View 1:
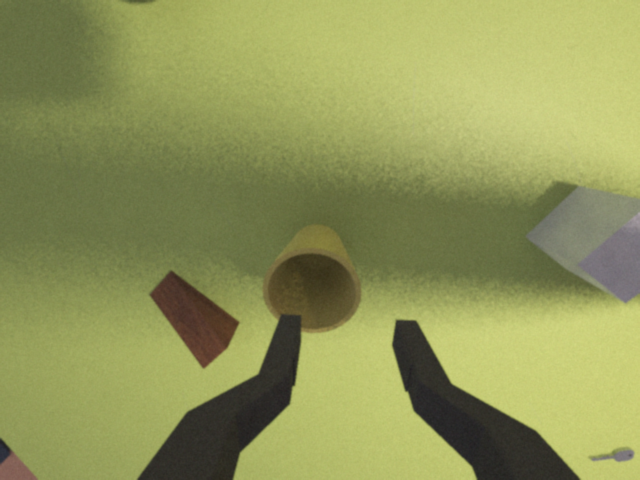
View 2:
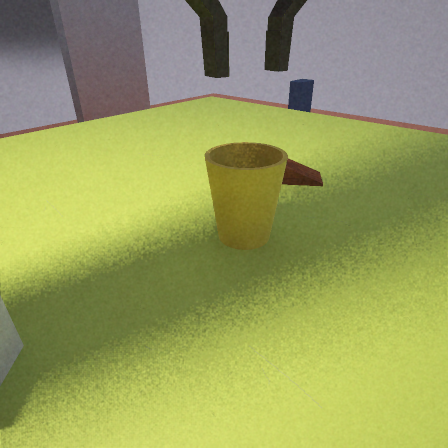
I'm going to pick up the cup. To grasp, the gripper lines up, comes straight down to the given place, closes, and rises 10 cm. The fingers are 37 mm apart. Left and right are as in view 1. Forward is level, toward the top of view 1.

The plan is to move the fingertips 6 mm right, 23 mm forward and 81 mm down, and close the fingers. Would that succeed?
No.

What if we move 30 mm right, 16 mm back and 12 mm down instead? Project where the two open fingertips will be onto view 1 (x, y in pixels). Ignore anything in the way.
(368, 340) and (449, 343)

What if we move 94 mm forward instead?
(293, 54) and (427, 57)
